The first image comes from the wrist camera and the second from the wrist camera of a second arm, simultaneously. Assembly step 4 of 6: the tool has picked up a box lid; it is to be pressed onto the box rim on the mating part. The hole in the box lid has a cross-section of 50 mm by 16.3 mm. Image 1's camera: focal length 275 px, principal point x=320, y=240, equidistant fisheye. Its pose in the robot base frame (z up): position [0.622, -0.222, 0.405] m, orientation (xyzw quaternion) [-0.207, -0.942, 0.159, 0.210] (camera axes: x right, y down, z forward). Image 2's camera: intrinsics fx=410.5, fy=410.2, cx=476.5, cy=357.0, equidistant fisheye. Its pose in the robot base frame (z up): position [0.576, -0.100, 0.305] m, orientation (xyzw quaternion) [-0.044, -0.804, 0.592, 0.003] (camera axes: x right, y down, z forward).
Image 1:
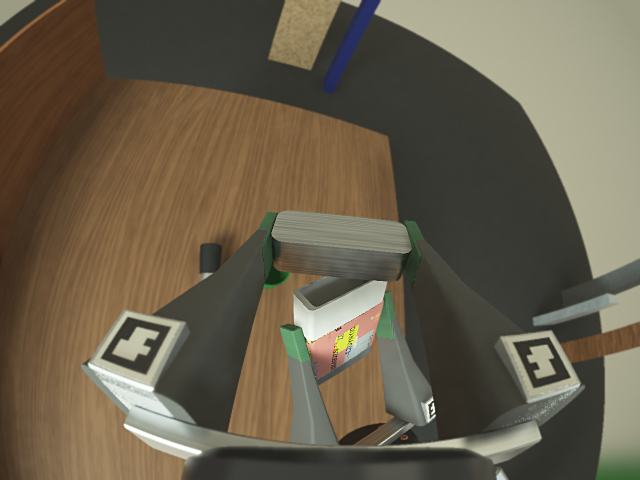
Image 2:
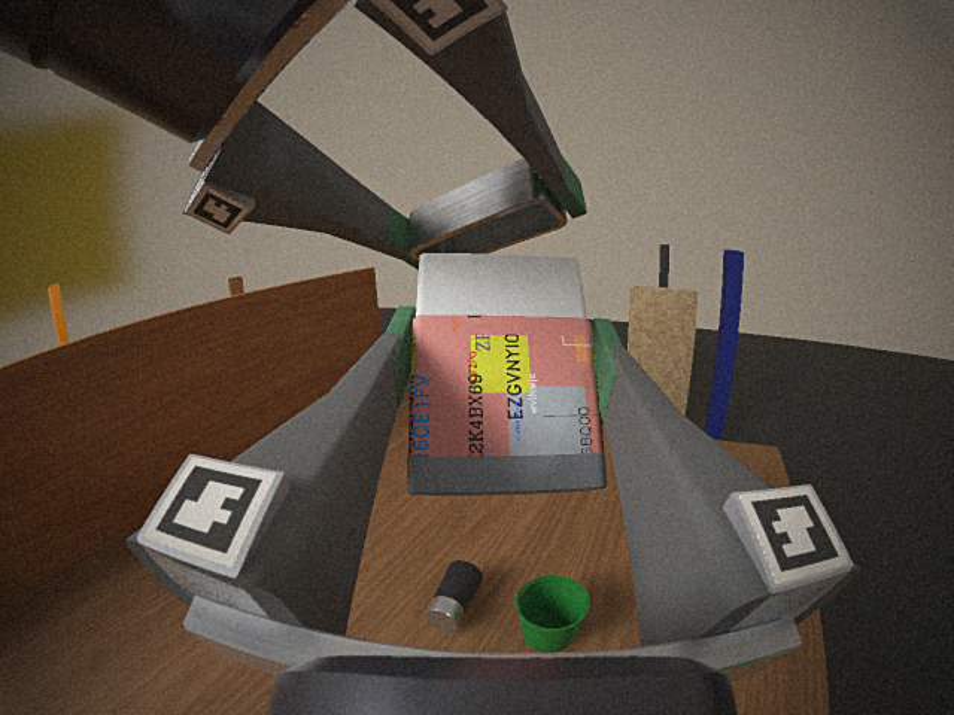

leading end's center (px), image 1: x=338, y=260
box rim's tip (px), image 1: x=345, y=280
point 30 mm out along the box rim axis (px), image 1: x=351, y=223
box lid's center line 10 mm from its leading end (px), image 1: x=341, y=242
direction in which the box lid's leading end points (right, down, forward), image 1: [-0.08, 0.77, 0.63]
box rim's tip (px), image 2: x=498, y=268
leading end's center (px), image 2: x=484, y=238
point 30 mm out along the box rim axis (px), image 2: x=495, y=197
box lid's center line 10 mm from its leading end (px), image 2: x=482, y=213
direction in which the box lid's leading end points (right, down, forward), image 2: [0.06, 0.97, -0.22]
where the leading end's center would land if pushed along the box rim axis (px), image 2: x=485, y=270
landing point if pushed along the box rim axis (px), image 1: x=336, y=282

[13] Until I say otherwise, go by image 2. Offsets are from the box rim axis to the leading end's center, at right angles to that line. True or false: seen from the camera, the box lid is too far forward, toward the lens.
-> False

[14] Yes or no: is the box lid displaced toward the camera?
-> No

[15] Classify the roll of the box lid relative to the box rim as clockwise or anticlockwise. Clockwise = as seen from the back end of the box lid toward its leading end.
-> clockwise

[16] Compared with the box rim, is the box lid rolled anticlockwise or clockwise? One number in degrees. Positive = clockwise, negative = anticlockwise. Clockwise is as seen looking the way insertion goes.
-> 39

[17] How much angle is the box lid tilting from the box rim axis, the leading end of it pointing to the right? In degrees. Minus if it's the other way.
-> 2

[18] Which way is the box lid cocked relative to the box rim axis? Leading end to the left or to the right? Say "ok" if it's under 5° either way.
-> ok

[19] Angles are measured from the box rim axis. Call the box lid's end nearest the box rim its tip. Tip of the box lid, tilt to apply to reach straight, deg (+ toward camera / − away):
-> 8°

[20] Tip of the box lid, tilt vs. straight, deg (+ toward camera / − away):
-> -8°

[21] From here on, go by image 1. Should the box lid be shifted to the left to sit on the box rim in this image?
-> No

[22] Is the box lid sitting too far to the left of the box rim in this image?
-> Yes
